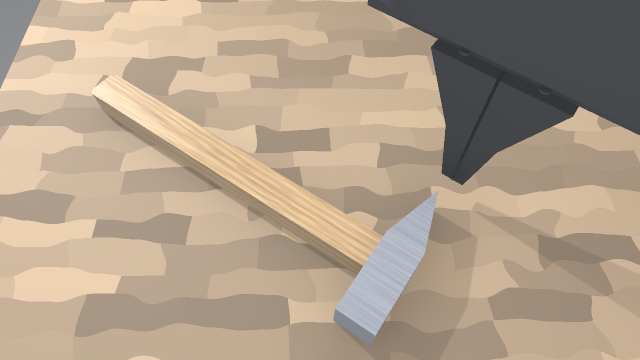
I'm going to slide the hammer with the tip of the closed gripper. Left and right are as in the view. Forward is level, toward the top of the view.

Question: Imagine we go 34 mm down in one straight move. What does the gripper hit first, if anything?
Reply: The table
